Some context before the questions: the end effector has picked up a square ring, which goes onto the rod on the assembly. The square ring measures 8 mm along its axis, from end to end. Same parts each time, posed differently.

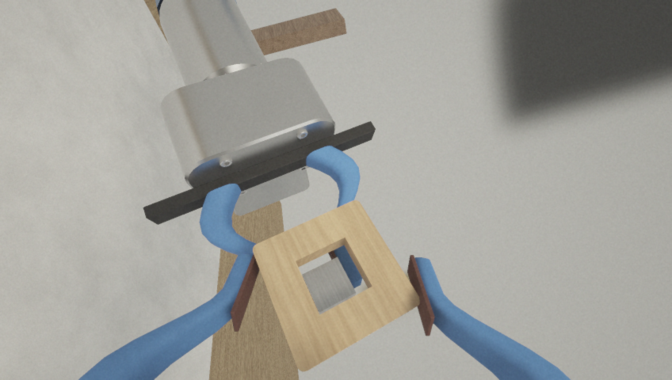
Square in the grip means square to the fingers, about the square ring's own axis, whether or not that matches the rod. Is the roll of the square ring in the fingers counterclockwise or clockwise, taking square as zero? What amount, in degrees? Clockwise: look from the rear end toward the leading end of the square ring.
counterclockwise, 28 degrees
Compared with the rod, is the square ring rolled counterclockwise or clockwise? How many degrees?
0 degrees
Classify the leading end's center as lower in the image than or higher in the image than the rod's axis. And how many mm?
higher, 1.1 mm
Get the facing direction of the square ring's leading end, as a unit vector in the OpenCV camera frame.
[-0.01, 0.51, 0.86]
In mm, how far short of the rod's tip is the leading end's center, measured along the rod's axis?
Hard to tell when looking along the axis: about 0 to 5 mm. A side view would settle it.

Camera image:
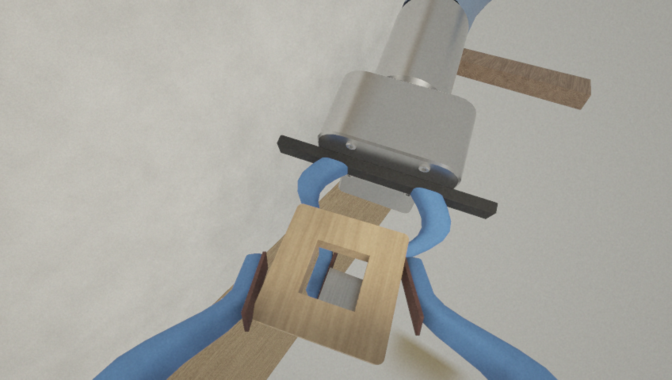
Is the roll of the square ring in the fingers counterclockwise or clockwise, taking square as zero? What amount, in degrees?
clockwise, 17 degrees
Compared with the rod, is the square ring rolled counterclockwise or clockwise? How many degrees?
counterclockwise, 2 degrees
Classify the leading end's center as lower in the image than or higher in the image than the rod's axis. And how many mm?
higher, 2.6 mm
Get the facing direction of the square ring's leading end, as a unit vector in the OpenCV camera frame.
[-0.01, 0.51, 0.86]
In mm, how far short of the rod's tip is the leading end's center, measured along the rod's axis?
Hard to tell when looking along the axis: about 0 to 13 mm. A side view would settle it.

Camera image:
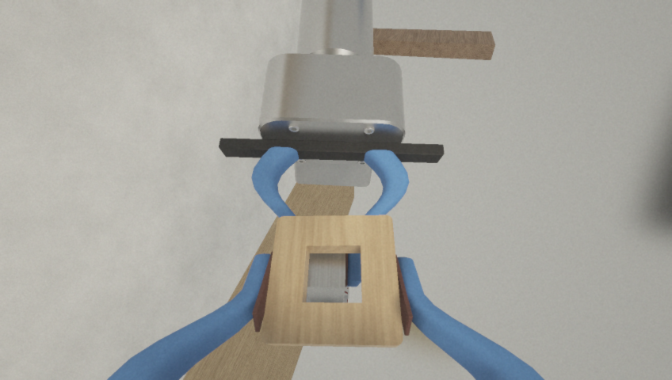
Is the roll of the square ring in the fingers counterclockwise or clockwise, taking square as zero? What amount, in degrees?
0 degrees
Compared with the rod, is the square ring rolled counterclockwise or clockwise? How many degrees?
0 degrees
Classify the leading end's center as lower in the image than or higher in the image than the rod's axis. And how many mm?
lower, 5.5 mm
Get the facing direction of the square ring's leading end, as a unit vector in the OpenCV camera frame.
[0.07, 0.53, 0.85]
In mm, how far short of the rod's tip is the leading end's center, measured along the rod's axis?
4.7 mm

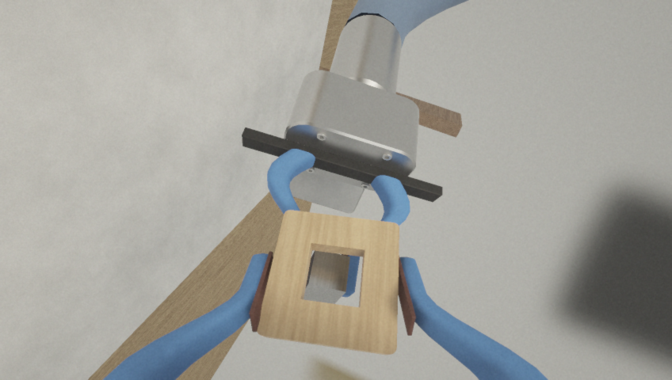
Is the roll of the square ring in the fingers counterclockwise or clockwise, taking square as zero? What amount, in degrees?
clockwise, 6 degrees
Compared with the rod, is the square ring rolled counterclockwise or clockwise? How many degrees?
counterclockwise, 2 degrees
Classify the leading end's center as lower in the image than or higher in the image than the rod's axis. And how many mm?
lower, 6.7 mm
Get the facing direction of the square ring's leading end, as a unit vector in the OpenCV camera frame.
[-0.01, 0.51, 0.86]
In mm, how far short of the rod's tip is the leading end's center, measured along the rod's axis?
7.9 mm

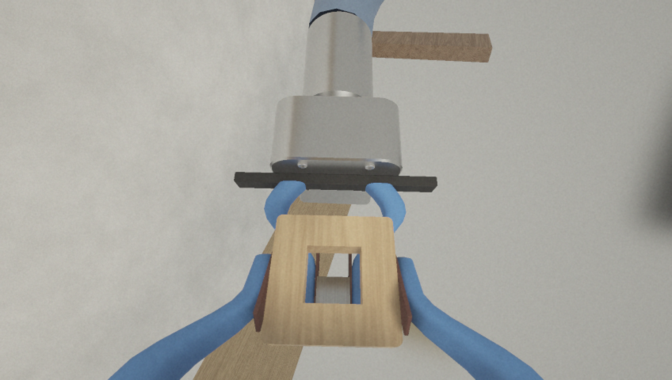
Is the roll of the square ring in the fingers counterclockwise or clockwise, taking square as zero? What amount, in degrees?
0 degrees
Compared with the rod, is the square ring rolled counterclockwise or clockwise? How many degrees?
0 degrees
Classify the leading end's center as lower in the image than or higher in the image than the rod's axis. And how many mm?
0.0 mm
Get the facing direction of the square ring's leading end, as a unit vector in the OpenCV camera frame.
[-0.01, 0.51, 0.86]
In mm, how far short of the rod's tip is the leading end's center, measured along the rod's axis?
Hard to tell when looking along the axis: about 15 to 30 mm. A side view would settle it.

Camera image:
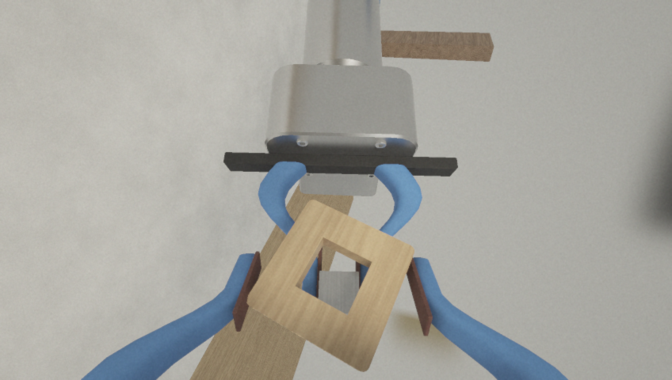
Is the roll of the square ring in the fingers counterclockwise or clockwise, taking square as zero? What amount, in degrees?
clockwise, 26 degrees
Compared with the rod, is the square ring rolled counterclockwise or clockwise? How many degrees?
clockwise, 26 degrees
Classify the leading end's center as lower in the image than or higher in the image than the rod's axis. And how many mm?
higher, 3.6 mm
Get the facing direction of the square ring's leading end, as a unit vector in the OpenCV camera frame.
[-0.03, 0.50, 0.86]
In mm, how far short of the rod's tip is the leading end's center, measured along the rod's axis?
Hard to tell when looking along the axis: about 0 to 7 mm. A side view would settle it.

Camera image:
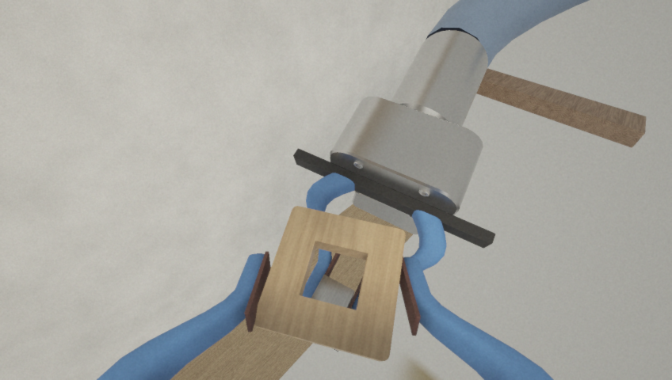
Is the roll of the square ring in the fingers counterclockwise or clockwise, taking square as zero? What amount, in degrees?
clockwise, 13 degrees
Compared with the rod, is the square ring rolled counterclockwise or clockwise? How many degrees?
counterclockwise, 14 degrees
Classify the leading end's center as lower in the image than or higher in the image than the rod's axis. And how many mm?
higher, 2.2 mm
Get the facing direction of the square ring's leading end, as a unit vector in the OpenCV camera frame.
[-0.01, 0.51, 0.86]
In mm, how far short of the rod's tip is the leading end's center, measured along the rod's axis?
Hard to tell when looking along the axis: about 10 to 24 mm. A side view would settle it.

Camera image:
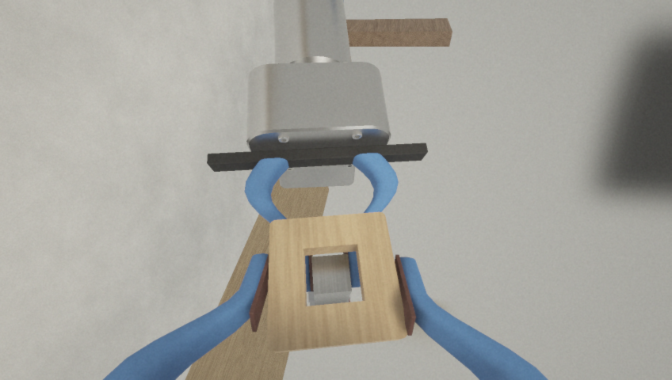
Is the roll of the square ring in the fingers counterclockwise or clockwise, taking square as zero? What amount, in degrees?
counterclockwise, 6 degrees
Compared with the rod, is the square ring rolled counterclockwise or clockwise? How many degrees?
0 degrees
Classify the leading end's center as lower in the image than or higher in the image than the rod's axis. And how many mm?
lower, 4.5 mm
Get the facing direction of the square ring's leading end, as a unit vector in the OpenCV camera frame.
[-0.01, 0.51, 0.86]
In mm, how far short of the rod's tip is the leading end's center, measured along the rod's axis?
Hard to tell when looking along the axis: about 0 to 14 mm. A side view would settle it.
